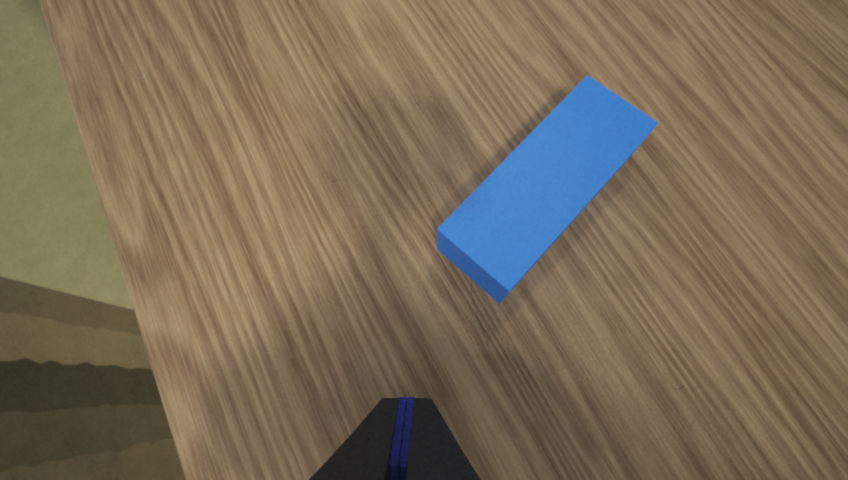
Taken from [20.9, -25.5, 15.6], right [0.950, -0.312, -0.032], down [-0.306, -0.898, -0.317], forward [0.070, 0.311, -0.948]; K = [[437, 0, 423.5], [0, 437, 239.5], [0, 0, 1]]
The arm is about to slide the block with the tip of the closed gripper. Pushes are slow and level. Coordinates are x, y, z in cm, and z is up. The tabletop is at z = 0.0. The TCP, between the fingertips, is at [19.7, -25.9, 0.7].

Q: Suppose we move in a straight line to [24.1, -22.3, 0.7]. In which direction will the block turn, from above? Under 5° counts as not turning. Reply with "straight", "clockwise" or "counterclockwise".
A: straight

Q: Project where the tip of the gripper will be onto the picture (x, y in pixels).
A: [496, 265]

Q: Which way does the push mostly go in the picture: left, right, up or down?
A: up

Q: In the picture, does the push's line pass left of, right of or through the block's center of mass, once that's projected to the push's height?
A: Through it

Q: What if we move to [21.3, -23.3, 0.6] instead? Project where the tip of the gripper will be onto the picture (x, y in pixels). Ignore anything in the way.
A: [431, 318]
